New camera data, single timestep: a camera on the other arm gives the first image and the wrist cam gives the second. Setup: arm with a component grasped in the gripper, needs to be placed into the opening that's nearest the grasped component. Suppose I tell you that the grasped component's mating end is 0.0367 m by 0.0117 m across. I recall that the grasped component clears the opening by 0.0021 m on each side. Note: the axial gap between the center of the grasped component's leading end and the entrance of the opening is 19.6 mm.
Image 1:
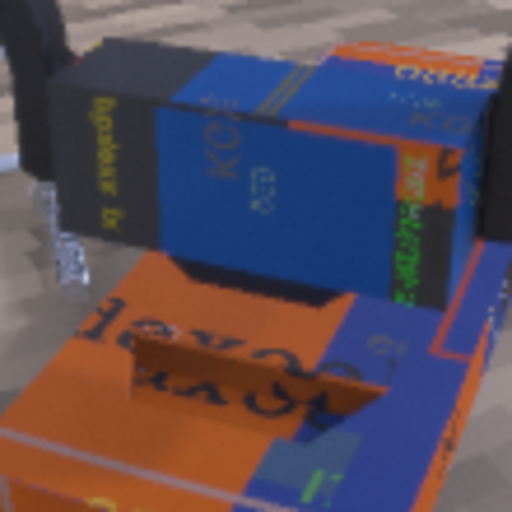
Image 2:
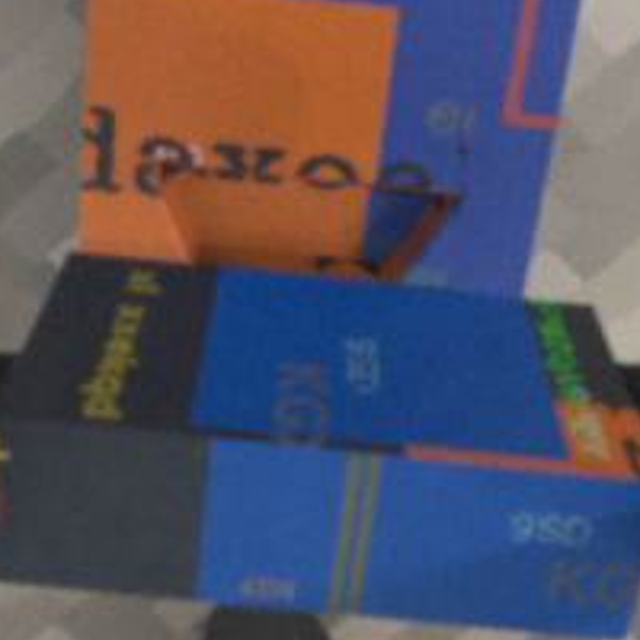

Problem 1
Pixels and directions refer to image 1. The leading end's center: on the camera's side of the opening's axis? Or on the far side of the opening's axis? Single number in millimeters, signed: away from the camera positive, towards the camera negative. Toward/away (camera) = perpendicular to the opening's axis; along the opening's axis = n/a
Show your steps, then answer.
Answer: Image 1: leading end at (265, 278), opening at (236, 388)
Image 2: leading end at (324, 309), opening at (298, 231)
Let g be the gap along the axis, d the offset away from image 1's camera, and s the offset to the right in image 1
s ≈ 4.3 mm
In image 1 it looks 16.0 mm out along the axis: 0.79 g + 0.61 d - 0.01 s = 16.0
In image 2 it looks 8.6 mm out along the axis: 0.54 g - 0.8 d - 0.28 s = 8.6
Solving: g = 19.6 mm, d = 1.0 mm
=> 1.0
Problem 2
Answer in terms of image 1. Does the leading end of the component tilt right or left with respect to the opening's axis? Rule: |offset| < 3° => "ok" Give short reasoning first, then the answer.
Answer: Leading end at (265, 278)
30 mm back along its center line: (266, 90)
If it were straight, that would be at (266, 90)
The difference has a component of 0.0 px right
At about 7.43 px/mm, that's 0.0 / 7.43 = 0.0 mm
Its back end leans asin(0.0 / 30) = 0° that way
=> ok
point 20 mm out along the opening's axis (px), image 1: (235, 280)
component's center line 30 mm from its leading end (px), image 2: (319, 526)
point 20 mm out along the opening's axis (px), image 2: (291, 325)
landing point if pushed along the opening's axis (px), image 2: (326, 218)
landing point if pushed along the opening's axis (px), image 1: (264, 385)
